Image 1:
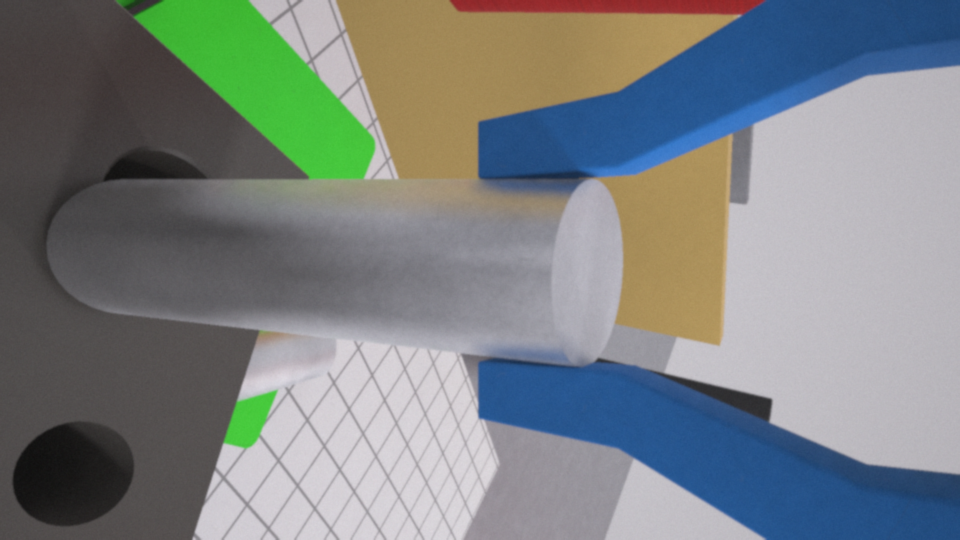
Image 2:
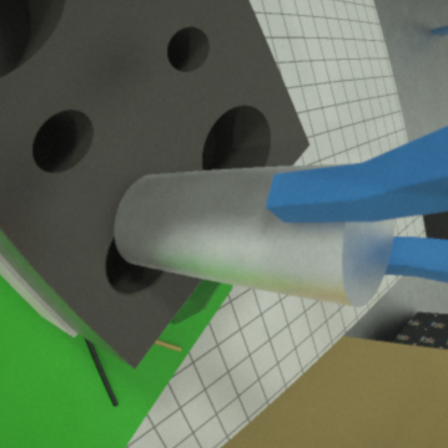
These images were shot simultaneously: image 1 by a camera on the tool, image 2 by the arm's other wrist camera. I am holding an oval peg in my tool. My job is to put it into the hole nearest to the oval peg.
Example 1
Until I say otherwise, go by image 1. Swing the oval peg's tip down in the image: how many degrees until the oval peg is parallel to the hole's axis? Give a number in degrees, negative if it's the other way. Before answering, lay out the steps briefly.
Tip at (135, 247)
50 mm back along its center line: (310, 257)
If it were straight, that would be at (314, 254)
The difference has a component of 2.2 px down in the image
At about 5.01 px/mm, that's 2.2 / 5.01 = 0.4 mm
Its tail end leans asin(0.4 / 50) = 0° that way
So: 0
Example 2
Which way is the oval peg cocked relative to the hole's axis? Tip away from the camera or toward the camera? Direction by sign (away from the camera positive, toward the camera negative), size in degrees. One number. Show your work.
If it were straight, the oval peg would be seen about 40° from end-on
It's seen about 39° from end-on
Its tail end leans 40 - 39 = 1° toward the camera, so its tip points away from the camera
So: 1
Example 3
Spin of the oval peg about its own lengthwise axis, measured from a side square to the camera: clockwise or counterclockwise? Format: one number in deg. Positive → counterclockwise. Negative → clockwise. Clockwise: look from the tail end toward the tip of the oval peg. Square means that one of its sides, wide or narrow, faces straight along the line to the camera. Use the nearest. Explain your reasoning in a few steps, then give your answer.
Across its tip, its midline runs from (132, 313) to (137, 180)
Square to the camera, that would run from (131, 313) to (138, 181)
So it's rolled about 1° counterclockwise
So: 1
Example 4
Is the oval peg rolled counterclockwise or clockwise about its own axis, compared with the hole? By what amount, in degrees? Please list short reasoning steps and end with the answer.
Across its tip, its midline runs from (132, 313) to (137, 180)
Matched to the hole, that would run from (109, 309) to (159, 189)
So it's rolled about 23° counterclockwise
So: counterclockwise, 23 degrees
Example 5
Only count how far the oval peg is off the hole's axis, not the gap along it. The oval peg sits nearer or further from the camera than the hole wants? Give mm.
Nearer, 13.8 mm.
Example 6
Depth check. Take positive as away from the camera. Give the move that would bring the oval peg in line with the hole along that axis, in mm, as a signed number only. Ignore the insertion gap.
+13.8
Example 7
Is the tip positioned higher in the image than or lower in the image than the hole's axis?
lower
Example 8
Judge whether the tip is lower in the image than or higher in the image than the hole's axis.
lower
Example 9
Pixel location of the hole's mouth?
(176, 221)
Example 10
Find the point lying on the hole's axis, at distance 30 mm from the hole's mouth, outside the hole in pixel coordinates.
(272, 223)
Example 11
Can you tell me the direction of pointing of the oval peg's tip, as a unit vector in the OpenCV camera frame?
[-0.91, -0.05, 0.42]
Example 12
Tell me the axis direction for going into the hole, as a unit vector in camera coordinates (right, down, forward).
[-0.91, -0.04, 0.40]
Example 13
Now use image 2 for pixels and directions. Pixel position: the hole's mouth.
(143, 252)
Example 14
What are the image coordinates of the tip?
(146, 218)
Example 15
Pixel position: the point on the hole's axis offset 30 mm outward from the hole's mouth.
(184, 261)
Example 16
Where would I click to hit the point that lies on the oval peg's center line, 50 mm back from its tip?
(223, 223)
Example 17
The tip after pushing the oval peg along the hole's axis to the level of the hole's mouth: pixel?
(143, 218)
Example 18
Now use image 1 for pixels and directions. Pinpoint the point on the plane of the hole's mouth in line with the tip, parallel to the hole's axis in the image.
(127, 246)
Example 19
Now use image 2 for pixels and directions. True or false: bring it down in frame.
True
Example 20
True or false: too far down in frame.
False
